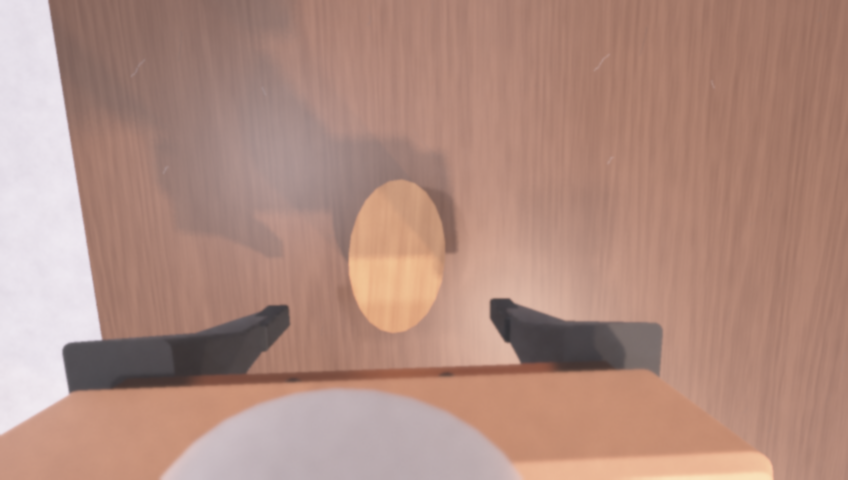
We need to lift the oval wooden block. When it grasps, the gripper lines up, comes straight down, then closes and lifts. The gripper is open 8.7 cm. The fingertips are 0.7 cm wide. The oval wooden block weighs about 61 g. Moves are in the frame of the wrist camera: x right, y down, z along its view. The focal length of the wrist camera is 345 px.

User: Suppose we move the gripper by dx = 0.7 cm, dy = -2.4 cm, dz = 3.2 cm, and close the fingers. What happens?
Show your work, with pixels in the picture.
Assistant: Open fingertips: (326, 256) and (490, 252)
Their height above the table: 1.5 cm
Way in: clear.
The fingers overlap it by 2.8 cm from their tips.
Width at the pads: 4.2 cm
Once gripped, the pads press on it head-on.
Weight: about 61 g
Center of mass: (398, 250), 0.3 cm horizontally from the middle of where it's gripped
The pads can hold that.
Answer: It's held firmly, and lifts cleanly.

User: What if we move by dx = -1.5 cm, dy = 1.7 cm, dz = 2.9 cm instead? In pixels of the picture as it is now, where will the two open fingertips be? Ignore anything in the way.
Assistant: (283, 335) and (450, 330)

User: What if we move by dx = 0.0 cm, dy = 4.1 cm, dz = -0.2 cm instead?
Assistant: (288, 413) and (490, 405)

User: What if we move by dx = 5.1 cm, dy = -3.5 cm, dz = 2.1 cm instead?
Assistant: (410, 236) and (584, 231)

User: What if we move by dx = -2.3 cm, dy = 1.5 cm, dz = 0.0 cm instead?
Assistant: (238, 350) and (438, 343)

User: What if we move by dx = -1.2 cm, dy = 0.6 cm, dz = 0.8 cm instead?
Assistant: (269, 324) and (459, 317)

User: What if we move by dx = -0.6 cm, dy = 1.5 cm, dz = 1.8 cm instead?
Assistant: (292, 338) and (470, 332)

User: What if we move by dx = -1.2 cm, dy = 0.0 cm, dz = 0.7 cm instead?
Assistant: (270, 312) and (461, 306)

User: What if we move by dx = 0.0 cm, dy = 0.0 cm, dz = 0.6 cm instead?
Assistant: (295, 312) and (486, 306)
